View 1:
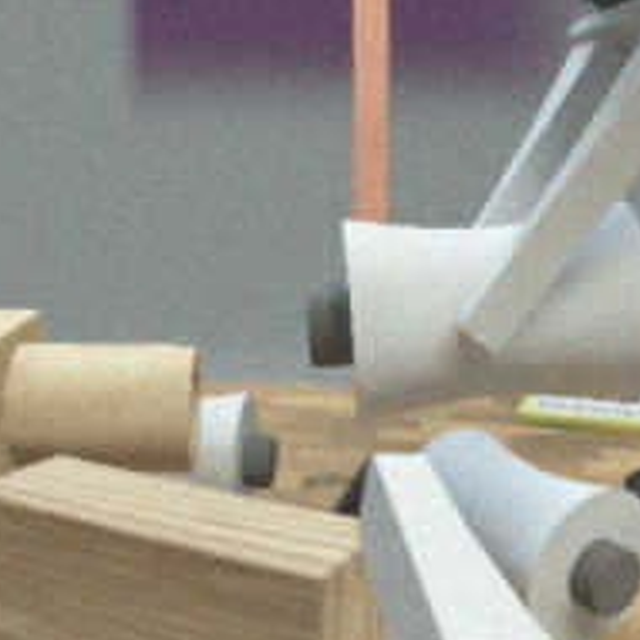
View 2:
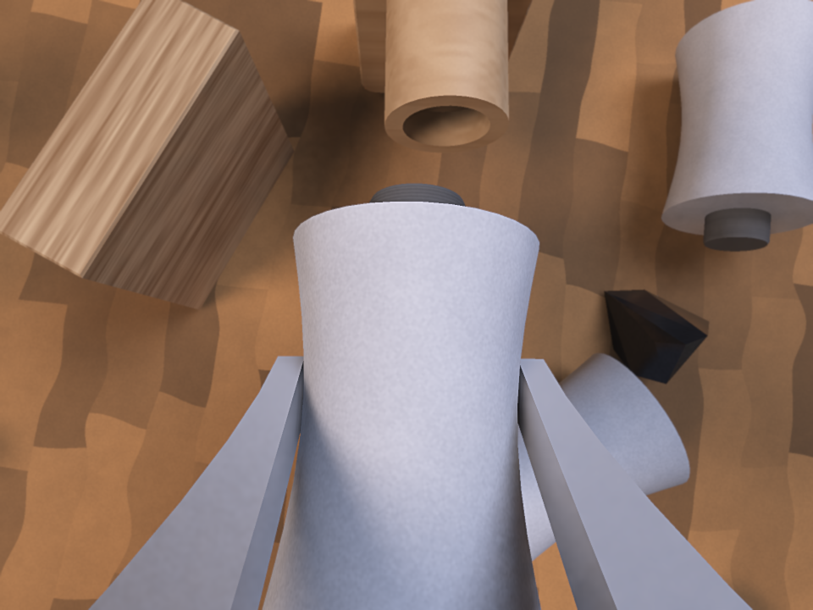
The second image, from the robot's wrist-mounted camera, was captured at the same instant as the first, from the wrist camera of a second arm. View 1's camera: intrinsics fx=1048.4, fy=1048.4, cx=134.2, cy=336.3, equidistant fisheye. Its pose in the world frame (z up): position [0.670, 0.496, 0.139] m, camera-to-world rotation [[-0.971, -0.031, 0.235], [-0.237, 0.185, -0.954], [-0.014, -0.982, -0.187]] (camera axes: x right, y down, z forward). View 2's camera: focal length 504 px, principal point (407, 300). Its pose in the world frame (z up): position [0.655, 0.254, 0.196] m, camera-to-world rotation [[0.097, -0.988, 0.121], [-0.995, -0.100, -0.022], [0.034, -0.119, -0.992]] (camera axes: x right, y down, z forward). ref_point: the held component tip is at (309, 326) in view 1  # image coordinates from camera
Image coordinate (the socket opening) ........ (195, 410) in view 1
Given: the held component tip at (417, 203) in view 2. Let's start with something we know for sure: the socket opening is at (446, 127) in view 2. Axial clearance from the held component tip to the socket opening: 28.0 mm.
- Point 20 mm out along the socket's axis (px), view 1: (274, 412)
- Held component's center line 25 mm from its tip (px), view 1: (413, 318)
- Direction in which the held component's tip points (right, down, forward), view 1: [-0.98, 0.07, 0.20]
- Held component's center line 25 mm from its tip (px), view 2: (413, 322)
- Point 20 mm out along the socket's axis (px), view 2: (446, 202)
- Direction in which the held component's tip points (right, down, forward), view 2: [0.04, -0.98, 0.21]
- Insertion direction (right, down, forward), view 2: [0.01, -0.99, 0.12]
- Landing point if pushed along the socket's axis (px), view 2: (418, 76)
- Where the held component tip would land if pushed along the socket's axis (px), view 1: (191, 324)

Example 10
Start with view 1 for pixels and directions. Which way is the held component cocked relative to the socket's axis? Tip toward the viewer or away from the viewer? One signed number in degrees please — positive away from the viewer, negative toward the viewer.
2.9

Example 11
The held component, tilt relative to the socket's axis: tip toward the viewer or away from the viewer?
Away

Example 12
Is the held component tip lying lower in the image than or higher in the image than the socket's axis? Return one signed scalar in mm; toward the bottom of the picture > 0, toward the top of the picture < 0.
-21

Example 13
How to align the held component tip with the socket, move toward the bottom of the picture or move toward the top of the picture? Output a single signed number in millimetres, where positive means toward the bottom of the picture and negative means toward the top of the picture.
21

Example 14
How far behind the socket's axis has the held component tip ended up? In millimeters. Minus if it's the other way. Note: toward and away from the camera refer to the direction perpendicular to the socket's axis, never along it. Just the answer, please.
-13

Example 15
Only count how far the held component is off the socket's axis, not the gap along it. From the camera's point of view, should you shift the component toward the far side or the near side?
The far side

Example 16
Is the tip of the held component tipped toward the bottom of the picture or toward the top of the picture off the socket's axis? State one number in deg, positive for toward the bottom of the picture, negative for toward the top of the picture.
4.9

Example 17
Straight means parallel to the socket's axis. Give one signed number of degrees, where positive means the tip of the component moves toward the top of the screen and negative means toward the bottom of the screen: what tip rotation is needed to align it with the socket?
4.9

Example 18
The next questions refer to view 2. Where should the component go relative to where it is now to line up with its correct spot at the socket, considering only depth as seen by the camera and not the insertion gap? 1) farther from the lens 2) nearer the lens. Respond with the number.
1

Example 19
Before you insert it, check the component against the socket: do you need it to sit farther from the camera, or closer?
Farther
